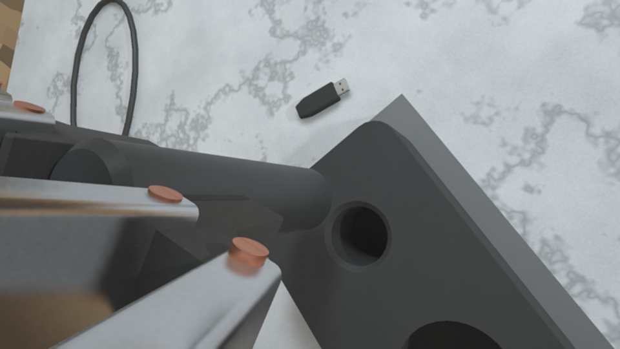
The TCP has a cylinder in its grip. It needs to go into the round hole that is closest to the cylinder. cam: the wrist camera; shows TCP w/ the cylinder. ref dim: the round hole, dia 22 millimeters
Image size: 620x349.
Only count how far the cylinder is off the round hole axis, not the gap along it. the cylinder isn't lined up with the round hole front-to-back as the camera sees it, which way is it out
back, away from the camera

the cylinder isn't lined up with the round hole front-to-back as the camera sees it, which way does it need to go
forward, toward the camera

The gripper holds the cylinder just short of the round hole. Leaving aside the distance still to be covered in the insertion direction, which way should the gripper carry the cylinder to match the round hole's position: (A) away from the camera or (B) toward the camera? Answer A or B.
B

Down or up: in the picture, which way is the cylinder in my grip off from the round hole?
up

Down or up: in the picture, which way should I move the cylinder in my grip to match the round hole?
down

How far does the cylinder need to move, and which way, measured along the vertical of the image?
14.2 mm toward the bottom
